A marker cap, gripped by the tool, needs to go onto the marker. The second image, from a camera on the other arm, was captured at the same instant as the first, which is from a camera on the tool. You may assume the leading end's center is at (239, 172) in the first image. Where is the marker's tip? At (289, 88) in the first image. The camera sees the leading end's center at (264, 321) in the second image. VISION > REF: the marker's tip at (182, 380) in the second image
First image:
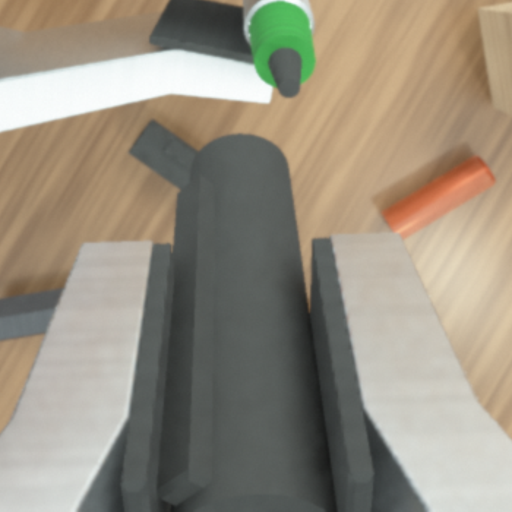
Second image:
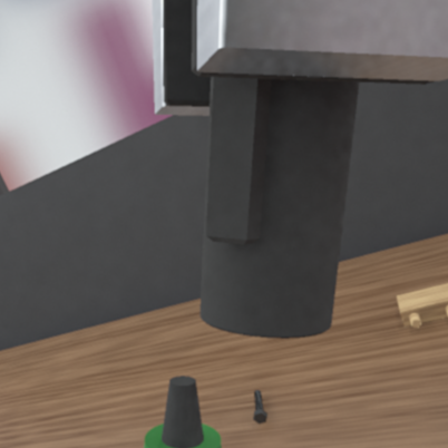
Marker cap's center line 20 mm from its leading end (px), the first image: (244, 290)
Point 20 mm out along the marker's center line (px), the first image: (303, 175)
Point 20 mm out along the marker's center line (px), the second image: (182, 218)
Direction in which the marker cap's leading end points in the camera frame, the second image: [-0.04, 0.97, 0.25]
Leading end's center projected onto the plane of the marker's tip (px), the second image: (260, 401)
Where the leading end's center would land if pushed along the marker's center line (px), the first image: (238, 132)
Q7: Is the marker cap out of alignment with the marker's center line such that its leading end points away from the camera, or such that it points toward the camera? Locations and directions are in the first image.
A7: Toward
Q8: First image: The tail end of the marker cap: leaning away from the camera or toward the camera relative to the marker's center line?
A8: Away
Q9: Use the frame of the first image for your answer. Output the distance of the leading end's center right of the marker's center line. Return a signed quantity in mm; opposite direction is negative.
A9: -8.3
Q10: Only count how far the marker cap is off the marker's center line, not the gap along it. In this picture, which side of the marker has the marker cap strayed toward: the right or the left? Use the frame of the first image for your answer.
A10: It has strayed toward the left.
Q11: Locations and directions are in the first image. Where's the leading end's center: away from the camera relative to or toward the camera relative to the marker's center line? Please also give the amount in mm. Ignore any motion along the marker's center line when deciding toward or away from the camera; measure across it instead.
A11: 7.1 mm away
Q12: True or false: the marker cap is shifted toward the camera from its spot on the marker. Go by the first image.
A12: False
